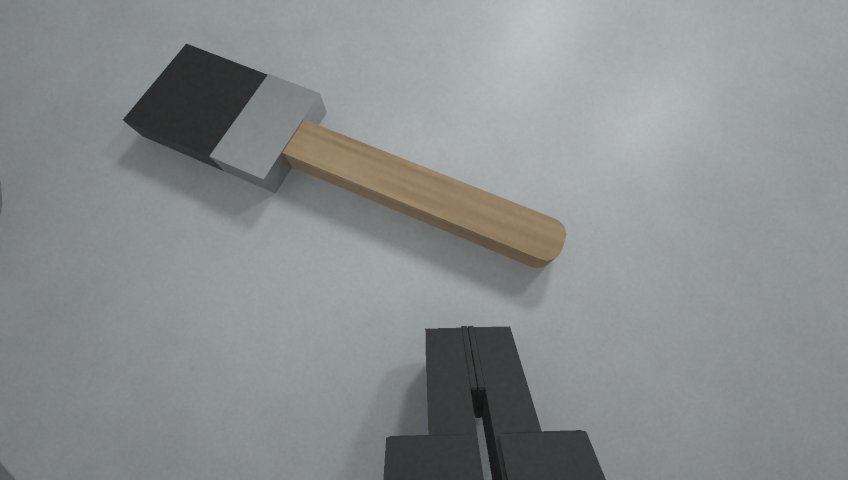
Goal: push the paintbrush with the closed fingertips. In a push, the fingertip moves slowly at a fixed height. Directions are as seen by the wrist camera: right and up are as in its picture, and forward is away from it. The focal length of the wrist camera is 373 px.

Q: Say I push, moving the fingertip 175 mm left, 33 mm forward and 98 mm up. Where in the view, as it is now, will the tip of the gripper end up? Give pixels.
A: (68, 101)

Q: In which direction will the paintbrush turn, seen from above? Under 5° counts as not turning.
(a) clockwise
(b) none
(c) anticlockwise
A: b
